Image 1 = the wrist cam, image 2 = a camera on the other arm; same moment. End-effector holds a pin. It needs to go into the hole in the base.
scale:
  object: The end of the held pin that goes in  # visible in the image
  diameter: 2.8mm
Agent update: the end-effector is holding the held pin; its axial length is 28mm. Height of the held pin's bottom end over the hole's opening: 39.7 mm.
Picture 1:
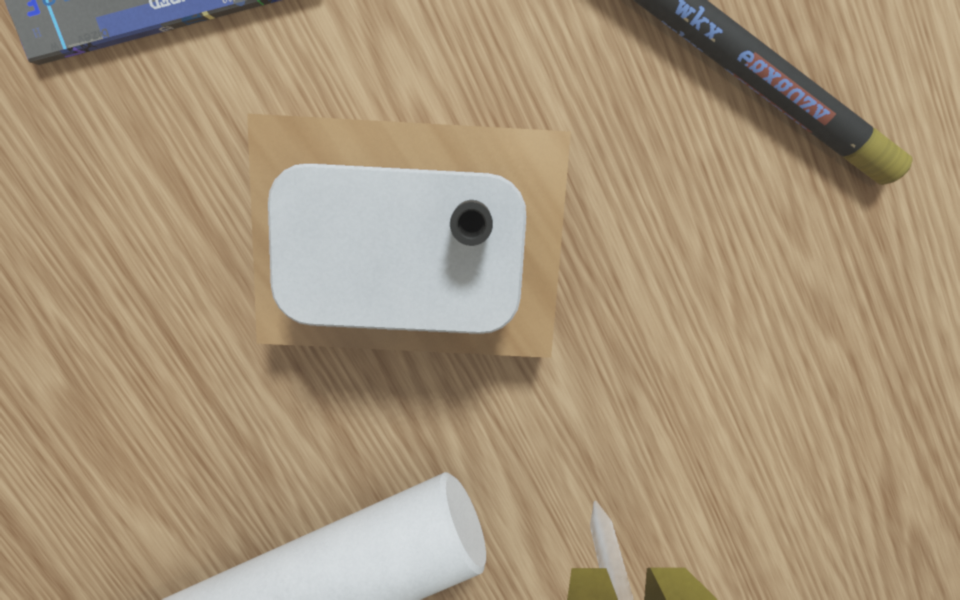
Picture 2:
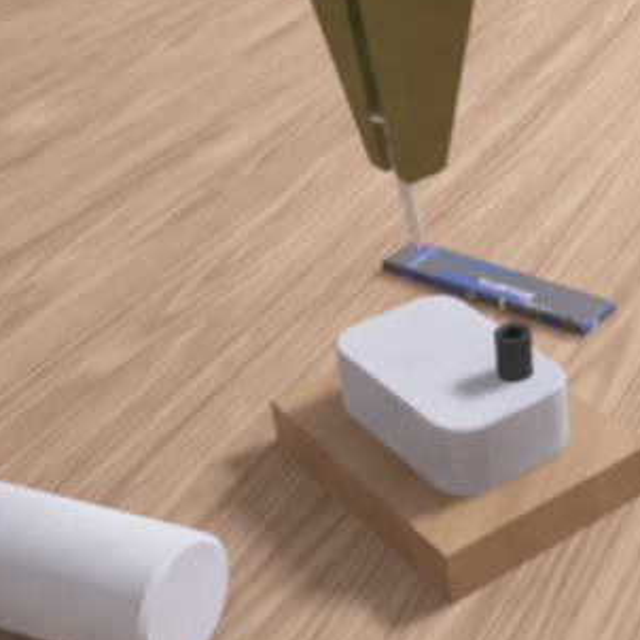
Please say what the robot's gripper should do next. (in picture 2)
Swing the pin's tail end 6 degrees to the right, pivoting on its tip. Shift the pin 17 mm to the right and 33 mm further from the camera. Then push it straight in.
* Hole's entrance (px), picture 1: (471, 224)
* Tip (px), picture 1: (595, 502)
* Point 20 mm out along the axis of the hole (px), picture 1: (470, 235)
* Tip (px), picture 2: (419, 250)
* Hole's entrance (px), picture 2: (512, 332)
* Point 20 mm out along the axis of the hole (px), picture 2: (506, 252)
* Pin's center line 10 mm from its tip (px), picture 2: (408, 202)
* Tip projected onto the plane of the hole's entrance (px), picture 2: (438, 427)
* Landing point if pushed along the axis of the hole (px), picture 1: (552, 385)
